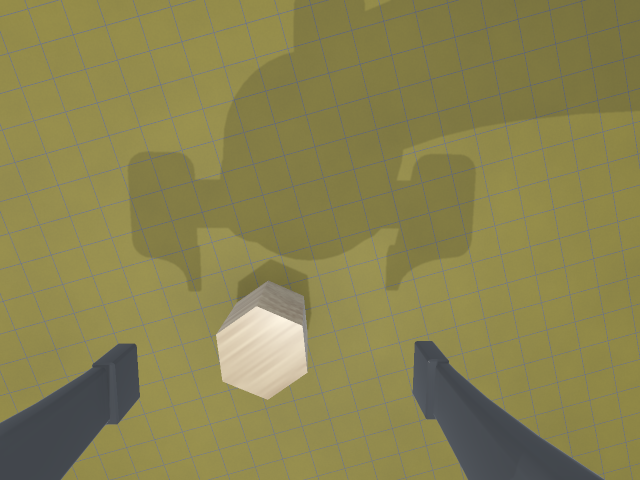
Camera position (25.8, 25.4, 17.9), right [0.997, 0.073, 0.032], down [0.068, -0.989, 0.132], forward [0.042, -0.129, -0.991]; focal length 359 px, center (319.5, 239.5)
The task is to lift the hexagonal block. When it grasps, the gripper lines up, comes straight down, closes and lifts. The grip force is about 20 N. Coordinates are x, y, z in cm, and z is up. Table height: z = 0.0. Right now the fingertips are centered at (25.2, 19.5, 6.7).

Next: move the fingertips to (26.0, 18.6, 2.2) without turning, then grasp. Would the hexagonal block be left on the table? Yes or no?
No
